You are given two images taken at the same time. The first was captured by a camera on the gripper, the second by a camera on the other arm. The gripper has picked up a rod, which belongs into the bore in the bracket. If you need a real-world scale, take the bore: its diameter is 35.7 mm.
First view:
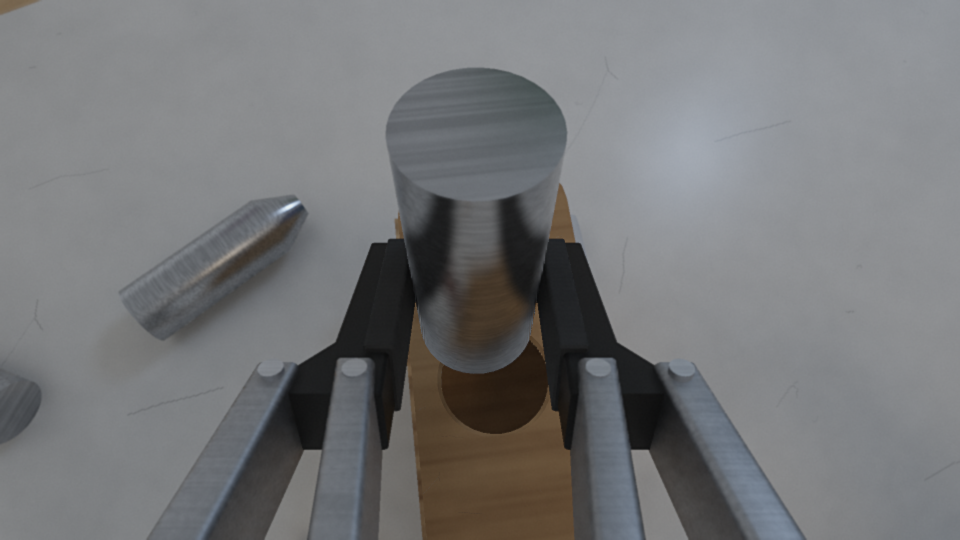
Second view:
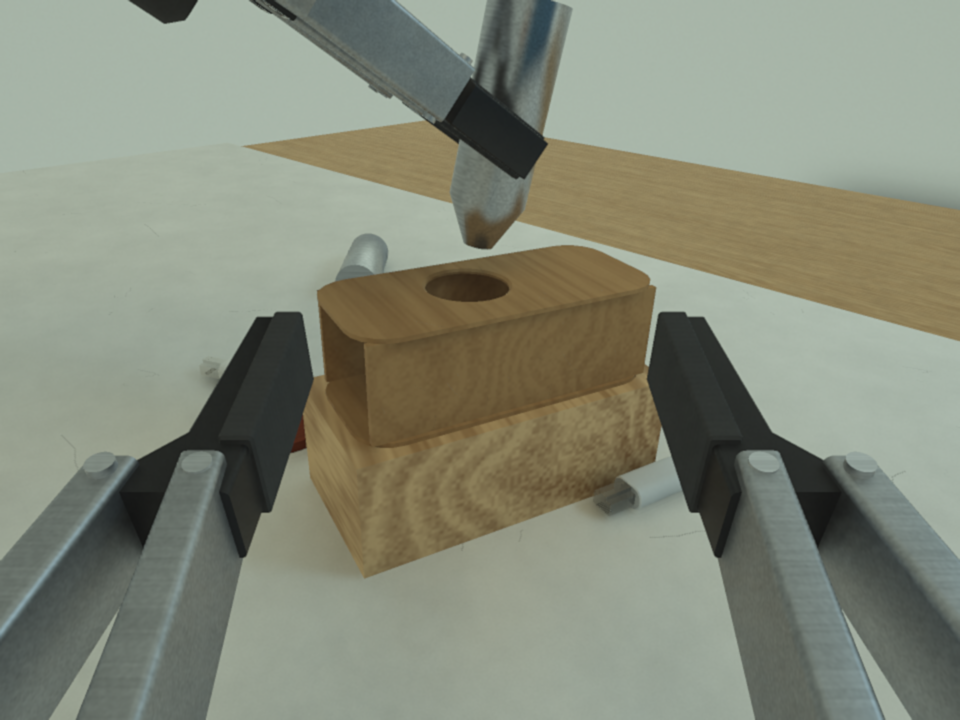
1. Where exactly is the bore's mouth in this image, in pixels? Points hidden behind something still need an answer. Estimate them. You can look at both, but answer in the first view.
[494, 378]
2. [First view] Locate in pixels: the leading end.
[476, 348]
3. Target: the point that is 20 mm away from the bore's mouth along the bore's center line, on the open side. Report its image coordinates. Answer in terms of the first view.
[496, 366]
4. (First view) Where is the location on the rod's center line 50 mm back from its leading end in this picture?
[476, 263]
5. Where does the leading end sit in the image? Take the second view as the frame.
[477, 244]
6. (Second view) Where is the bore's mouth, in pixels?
[467, 284]
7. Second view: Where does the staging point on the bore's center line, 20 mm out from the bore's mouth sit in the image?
[468, 238]
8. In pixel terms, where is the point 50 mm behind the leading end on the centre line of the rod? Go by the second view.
[504, 122]
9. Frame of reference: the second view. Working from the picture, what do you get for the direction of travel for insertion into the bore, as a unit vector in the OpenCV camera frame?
[-0.03, 0.88, 0.46]
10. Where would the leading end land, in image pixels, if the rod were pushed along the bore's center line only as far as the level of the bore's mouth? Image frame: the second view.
[477, 277]
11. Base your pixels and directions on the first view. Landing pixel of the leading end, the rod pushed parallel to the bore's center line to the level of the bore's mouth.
[476, 358]
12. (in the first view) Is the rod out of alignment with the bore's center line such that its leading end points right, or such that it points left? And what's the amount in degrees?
0°
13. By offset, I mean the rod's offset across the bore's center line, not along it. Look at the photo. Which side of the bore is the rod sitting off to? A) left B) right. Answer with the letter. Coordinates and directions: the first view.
A
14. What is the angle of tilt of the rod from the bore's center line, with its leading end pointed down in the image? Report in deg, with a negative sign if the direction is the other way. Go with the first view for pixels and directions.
11
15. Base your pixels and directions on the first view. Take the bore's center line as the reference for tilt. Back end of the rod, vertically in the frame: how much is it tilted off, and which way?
11°, up
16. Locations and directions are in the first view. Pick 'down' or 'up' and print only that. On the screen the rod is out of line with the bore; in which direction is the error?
up
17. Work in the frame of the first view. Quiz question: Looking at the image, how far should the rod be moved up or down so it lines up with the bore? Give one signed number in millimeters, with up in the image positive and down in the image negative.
-6.8 mm
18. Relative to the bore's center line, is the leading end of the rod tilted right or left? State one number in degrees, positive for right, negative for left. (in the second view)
-11
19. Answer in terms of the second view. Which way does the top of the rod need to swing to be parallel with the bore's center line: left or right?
Left
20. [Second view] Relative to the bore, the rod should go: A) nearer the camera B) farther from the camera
A
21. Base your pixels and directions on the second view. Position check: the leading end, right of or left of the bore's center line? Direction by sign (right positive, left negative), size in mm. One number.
4.1
